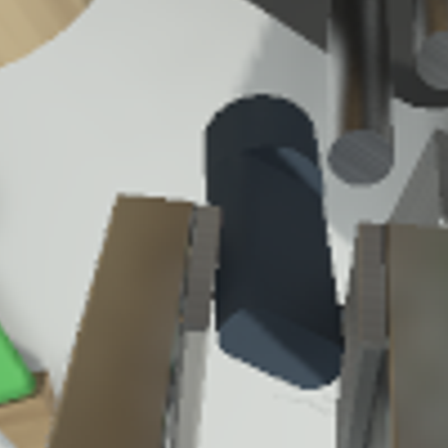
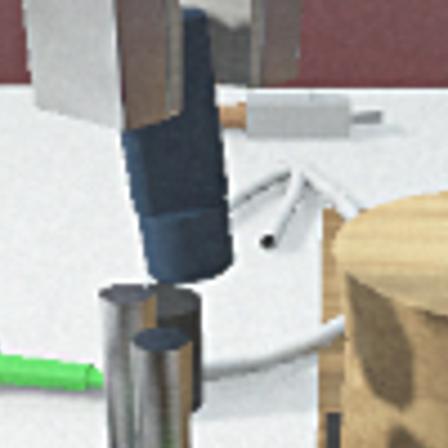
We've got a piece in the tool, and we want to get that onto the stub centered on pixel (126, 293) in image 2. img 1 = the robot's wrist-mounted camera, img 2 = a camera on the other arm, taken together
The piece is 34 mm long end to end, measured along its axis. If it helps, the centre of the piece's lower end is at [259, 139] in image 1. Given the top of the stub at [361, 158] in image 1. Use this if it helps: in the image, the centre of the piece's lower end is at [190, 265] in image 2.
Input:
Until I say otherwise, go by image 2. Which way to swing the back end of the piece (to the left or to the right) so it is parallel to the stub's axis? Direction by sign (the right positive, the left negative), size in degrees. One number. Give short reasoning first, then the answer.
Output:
Leading end at [190, 265]
20 mm back along its center line: [169, 126]
If it were straight, that would be at [188, 122]
The difference has a component of 18.8 px to the left
At about 7.65 px/mm, that's 18.8 / 7.65 = 2.5 mm
Its back end leans asin(2.5 / 20) = 7° that way, so its leading end points to the right
So: 7

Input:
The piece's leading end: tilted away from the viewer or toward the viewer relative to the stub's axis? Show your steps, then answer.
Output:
If it were straight, the piece would be seen about 68° from end-on
It's seen about 66° from end-on
Its back end leans 68 - 66 = 2° toward the viewer, so its leading end points away from the viewer
So: Away

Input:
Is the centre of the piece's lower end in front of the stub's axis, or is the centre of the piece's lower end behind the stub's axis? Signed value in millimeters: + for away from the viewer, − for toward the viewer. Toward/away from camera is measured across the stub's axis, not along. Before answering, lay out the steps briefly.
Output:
Image 2: leading end at [190, 265], stub at [126, 293]
Image 1: leading end at [259, 139], stub at [361, 158]
Let g be the gap along the axis, d the offset away from image 2's camera, and s the offset to the right in image 2
s ≈ 8.9 mm
In image 2 it looks 3.6 mm out along the axis: 0.92 g + 0.39 d - 0.01 s = 3.6
In image 1 it looks -11.0 mm across the axis (right is positive): -0.82 d - 0.58 s = -11.0
Solving: g = 1.0 mm, d = 7.1 mm
So: 7.1

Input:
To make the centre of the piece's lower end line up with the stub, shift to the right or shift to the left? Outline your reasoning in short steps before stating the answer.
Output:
Leading end at [190, 265], stub at [126, 293]
Gap along the axis ≈ 0.9 mm
Pushed straight on, it lands at [191, 272]
Its miss has a component of 65.3 px to the right
Scale that way ≈ 7.3 px/mm
Offset = 65.3 / 7.3 = 8.9 mm
So: Left
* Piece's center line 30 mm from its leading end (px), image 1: [280, 325]
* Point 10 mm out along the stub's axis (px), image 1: [361, 209]
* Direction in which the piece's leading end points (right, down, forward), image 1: [-0.11, -0.61, 0.79]
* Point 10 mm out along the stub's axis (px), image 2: [123, 222]
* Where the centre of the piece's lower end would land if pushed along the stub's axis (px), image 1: [260, 135]

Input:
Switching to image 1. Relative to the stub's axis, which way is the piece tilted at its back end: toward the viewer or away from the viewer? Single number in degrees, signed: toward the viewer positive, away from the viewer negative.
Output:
-4

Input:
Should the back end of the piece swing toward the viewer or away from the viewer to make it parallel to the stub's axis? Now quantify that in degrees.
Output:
Toward, 4°

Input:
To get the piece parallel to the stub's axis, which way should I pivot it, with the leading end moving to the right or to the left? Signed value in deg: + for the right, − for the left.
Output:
6

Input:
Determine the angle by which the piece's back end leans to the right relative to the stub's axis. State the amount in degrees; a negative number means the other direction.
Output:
6
